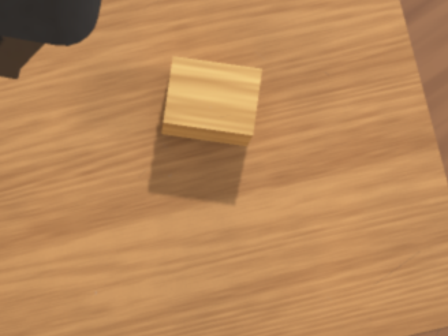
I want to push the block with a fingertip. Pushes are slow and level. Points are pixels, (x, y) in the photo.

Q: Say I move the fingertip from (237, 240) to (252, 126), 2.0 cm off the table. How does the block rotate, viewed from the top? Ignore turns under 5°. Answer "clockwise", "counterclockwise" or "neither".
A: counterclockwise
